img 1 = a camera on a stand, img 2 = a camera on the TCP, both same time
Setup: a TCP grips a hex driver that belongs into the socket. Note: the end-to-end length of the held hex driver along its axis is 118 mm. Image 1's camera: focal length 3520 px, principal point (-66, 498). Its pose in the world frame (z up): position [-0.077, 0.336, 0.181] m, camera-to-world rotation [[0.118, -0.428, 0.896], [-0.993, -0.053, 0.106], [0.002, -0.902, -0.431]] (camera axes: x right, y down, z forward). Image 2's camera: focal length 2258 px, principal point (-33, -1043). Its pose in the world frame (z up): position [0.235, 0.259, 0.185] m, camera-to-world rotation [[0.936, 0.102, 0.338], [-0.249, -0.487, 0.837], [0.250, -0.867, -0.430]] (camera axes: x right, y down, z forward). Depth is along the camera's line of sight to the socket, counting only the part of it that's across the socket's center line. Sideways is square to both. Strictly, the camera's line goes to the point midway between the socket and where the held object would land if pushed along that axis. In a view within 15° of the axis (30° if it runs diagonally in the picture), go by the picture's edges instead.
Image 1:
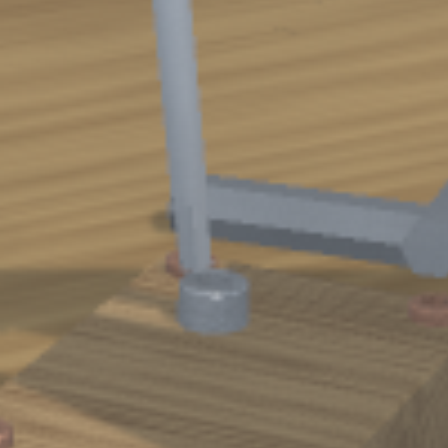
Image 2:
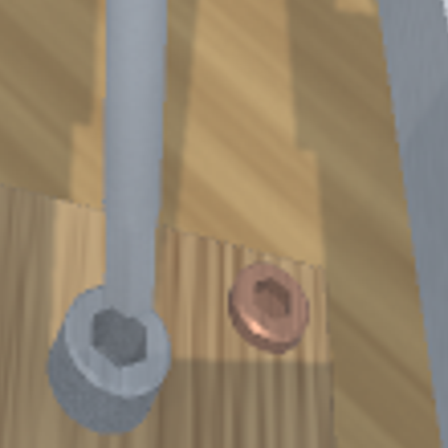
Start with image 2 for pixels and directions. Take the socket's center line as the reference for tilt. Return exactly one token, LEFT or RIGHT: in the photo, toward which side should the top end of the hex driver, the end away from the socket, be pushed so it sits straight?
RIGHT
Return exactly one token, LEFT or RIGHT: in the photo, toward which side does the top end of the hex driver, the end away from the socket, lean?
LEFT
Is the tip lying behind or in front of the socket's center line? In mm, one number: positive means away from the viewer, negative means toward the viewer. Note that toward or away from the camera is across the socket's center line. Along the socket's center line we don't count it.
2.5
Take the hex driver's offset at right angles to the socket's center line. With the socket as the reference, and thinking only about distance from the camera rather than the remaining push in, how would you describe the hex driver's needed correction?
Closer to the camera
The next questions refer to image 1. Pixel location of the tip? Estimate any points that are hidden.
(195, 264)
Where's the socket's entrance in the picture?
(214, 280)
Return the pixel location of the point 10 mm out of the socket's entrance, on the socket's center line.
(217, 201)
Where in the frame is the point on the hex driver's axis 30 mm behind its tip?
(176, 50)
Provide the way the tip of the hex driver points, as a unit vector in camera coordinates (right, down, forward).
[0.12, 0.77, 0.63]
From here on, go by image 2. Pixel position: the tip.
(128, 293)
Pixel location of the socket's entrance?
(119, 336)
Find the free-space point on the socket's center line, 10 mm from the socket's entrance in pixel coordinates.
(157, 254)
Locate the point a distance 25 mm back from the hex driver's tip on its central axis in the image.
(135, 64)
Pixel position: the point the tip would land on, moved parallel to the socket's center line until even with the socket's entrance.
(123, 305)
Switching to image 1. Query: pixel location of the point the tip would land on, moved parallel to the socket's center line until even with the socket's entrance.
(195, 276)
